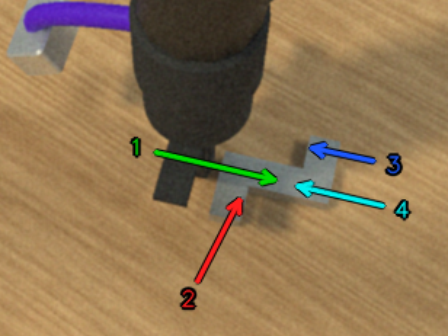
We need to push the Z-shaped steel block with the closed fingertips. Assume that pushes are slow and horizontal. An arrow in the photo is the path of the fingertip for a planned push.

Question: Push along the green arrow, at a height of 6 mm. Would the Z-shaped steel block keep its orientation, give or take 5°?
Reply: Yes
